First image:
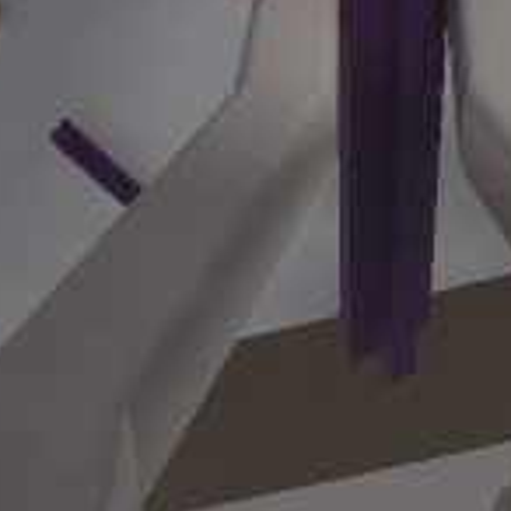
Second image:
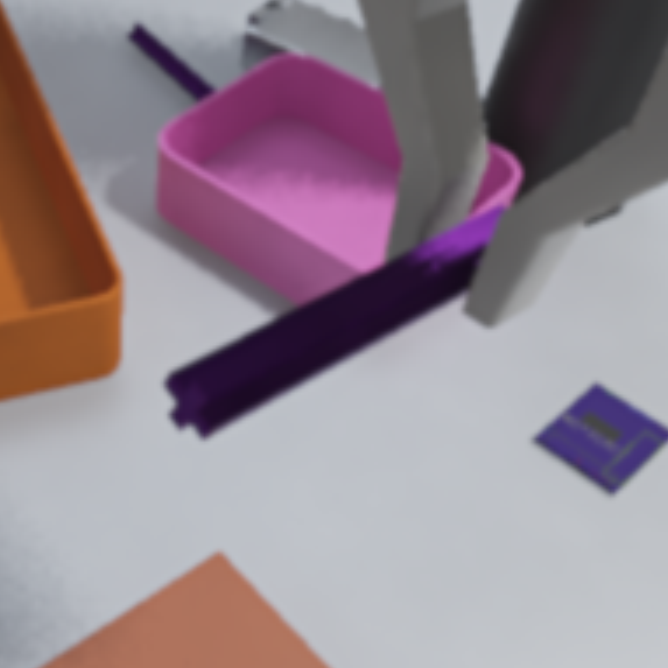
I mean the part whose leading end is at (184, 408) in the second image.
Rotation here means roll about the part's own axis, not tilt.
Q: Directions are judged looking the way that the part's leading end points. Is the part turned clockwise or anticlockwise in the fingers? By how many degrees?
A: Anticlockwise, 22.6 degrees

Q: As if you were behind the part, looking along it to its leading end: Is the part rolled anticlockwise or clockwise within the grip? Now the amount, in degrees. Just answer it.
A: Anticlockwise, 22.6 degrees

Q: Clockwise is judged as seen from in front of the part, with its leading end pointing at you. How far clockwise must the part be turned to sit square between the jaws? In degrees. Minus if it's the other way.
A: -22.6
